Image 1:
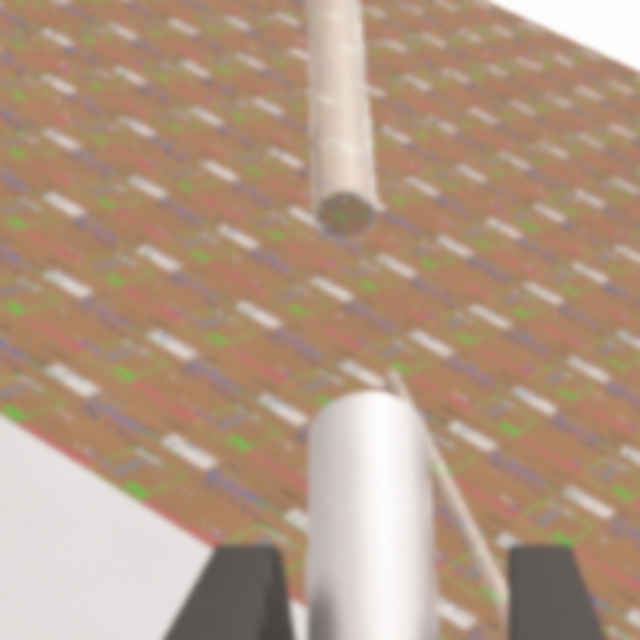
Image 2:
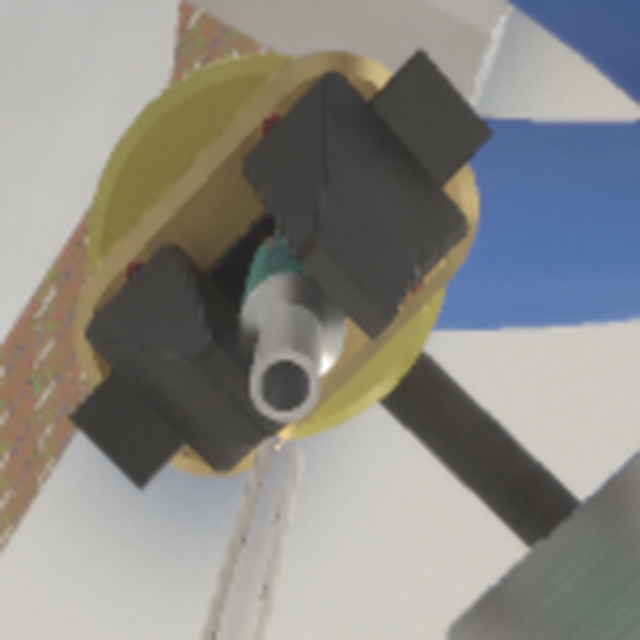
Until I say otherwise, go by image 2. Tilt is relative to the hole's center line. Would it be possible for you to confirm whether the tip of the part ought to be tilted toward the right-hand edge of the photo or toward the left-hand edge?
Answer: It ought to be tilted toward the left-hand edge.
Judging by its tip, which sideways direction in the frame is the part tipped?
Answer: Right
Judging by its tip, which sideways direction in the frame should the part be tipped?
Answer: Left
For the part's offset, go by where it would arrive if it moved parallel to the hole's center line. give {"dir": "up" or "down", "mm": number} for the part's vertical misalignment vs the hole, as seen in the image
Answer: {"dir": "down", "mm": 2.2}
